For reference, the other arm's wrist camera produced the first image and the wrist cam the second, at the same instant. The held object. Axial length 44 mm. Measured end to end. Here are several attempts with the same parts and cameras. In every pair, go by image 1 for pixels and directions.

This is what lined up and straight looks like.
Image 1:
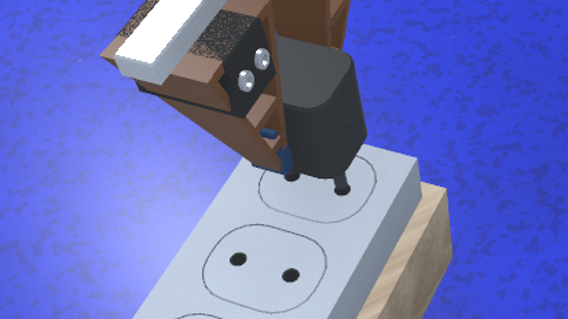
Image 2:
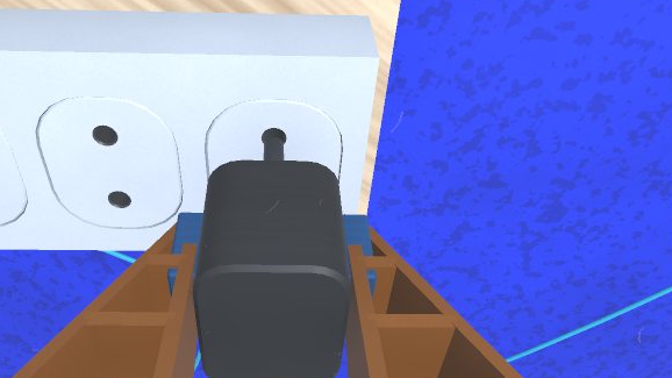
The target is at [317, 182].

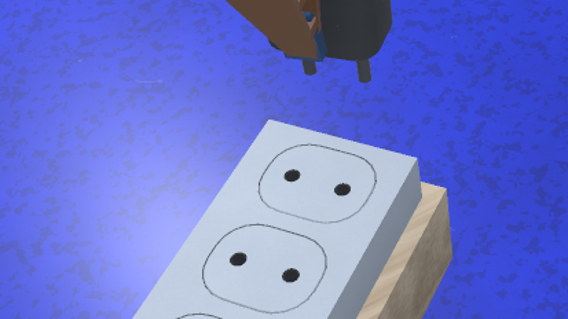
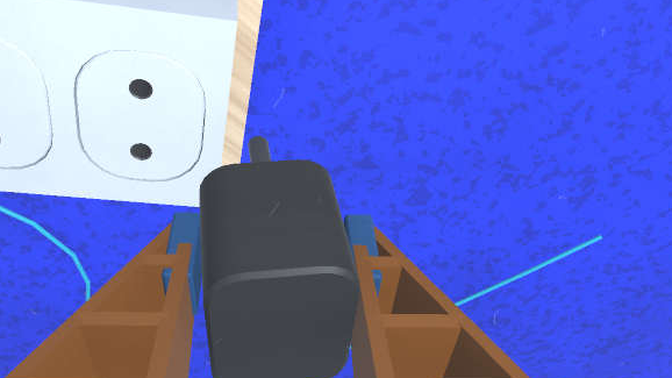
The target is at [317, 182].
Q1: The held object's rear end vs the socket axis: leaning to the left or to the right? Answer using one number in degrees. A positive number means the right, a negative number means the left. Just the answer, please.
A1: 3
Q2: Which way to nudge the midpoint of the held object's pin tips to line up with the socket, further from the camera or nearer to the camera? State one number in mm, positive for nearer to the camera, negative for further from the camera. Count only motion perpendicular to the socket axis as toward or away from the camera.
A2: 24.7
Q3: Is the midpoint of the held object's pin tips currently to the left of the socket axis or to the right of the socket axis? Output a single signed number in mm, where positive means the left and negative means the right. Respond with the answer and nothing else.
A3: -15.0
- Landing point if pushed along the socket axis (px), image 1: [347, 121]

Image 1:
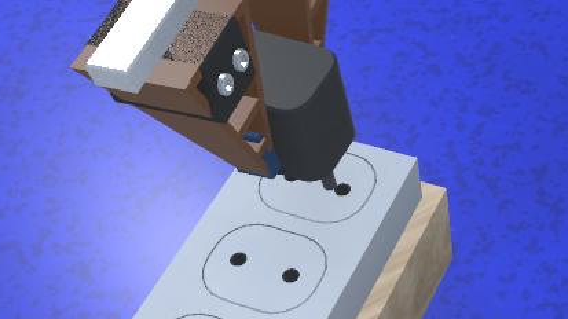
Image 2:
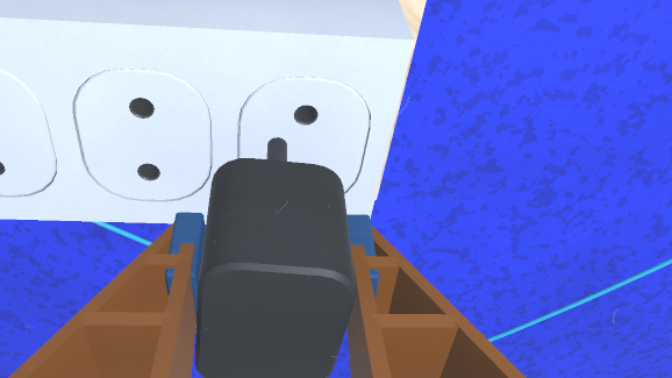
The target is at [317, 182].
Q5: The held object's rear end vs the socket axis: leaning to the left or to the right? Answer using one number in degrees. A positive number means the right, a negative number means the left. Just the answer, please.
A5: -2
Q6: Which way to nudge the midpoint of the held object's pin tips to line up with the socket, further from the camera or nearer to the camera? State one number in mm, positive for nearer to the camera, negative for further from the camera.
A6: -6.5
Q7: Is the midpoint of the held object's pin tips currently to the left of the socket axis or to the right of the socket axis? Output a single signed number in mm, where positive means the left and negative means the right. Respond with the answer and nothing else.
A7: 3.5
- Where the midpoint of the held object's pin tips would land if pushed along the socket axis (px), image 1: [310, 199]
